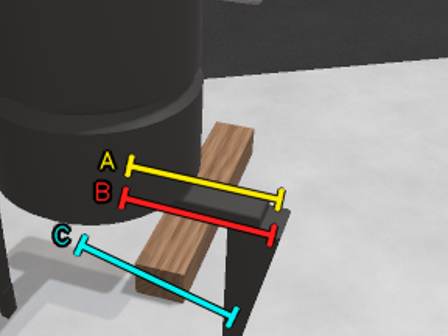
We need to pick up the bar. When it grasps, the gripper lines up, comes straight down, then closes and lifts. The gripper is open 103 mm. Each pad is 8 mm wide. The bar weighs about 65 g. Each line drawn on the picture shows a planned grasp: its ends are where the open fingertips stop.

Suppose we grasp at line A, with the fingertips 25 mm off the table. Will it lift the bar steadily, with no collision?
No.
